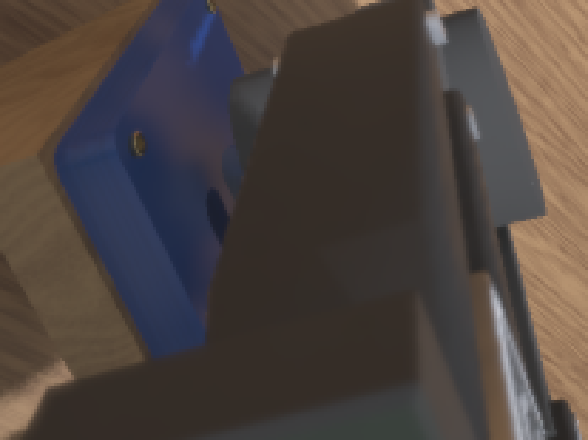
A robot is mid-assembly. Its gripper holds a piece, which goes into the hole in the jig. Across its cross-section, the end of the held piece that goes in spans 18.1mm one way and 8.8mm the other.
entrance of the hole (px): [224, 229]
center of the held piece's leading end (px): [238, 184]
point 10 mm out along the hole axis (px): [270, 215]
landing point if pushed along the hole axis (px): [224, 189]

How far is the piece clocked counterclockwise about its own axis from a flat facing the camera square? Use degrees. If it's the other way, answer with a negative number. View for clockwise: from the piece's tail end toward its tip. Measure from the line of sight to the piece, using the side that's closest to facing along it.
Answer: 34

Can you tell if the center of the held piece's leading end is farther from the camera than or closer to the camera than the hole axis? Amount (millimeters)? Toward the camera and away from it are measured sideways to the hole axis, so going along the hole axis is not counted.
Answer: 4.2 mm farther

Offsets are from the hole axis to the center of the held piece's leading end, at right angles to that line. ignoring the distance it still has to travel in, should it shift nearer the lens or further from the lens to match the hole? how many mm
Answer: nearer the lens, 4.2 mm

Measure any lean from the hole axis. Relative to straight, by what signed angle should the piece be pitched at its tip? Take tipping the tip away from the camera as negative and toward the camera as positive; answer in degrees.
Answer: +6°

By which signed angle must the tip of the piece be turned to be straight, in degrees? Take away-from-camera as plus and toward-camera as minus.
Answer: -6°

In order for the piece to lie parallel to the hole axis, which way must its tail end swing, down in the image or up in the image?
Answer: up

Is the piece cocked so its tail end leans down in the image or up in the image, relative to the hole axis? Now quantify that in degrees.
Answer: 2° down
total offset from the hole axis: 8.7 mm
